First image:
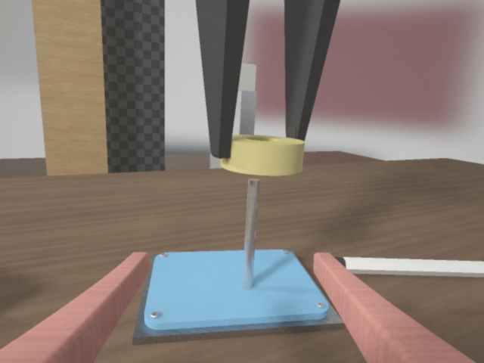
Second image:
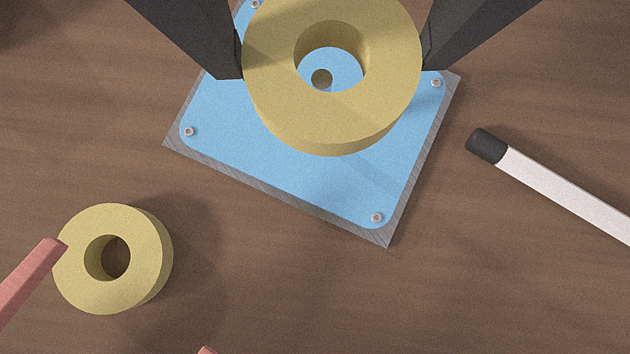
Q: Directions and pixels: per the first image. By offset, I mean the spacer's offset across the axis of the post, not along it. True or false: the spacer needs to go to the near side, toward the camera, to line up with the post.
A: False
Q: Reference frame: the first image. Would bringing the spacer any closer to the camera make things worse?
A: Yes
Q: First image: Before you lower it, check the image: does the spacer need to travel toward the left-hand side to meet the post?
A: Yes
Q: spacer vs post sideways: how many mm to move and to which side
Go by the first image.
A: 3.2 mm, left
